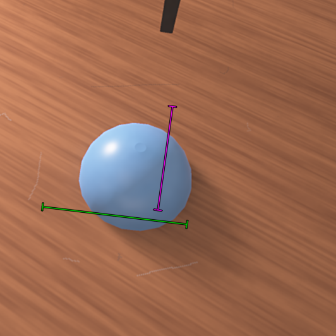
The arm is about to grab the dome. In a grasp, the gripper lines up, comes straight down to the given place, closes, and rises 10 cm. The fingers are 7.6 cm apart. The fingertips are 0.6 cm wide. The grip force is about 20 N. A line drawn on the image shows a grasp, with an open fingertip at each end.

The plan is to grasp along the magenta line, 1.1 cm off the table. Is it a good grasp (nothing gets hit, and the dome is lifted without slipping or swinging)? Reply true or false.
false
